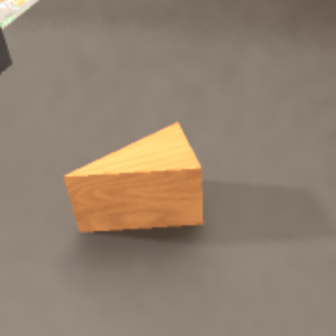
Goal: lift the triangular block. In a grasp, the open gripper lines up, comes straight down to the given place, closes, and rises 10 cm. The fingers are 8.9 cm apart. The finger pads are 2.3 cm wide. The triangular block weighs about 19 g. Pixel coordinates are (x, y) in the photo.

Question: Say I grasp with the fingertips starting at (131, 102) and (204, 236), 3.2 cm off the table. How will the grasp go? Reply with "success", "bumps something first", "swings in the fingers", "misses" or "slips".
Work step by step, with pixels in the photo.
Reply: Way in: clear.
The fingers overlap it by 0.4 cm from their tips.
Width at the pads: 2.9 cm
Once gripped, the pads press on it about 15° from head-on.
Weight: about 19 g
Center of mass: (152, 184), 0.6 cm horizontally from the middle of where it's gripped
The pads can hold that.
Answer: success
